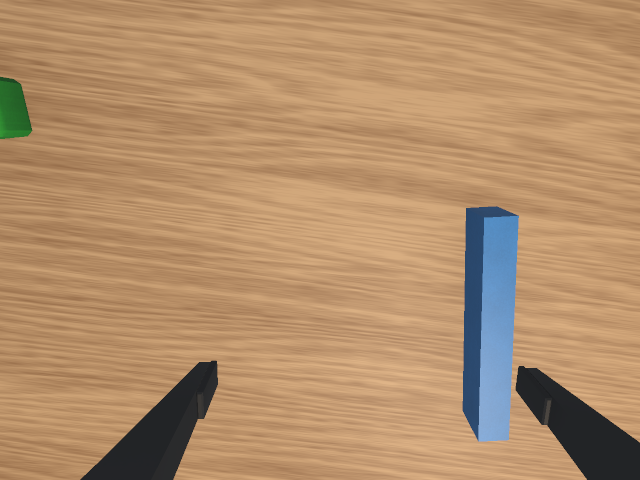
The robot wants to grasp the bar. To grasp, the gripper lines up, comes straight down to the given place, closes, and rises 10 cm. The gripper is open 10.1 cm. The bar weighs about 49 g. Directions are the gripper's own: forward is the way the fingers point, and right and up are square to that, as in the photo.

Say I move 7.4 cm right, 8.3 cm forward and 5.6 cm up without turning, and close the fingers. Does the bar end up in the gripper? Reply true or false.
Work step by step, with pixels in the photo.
Open fingertips: [404, 182] and [611, 186]
Their height above the table: 1.7 cm
Way in: clear.
Between the pads: nothing. They close 0.9 cm to the side of it.
Answer: false

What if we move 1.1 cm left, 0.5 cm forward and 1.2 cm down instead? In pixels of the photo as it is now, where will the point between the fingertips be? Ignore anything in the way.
[333, 396]

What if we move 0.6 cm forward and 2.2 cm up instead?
[368, 307]

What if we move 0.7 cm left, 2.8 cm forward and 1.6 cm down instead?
[340, 372]

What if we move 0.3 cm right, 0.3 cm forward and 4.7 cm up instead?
[383, 236]

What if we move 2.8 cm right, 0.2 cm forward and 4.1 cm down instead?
[438, 476]

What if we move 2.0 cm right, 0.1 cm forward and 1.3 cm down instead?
[422, 409]
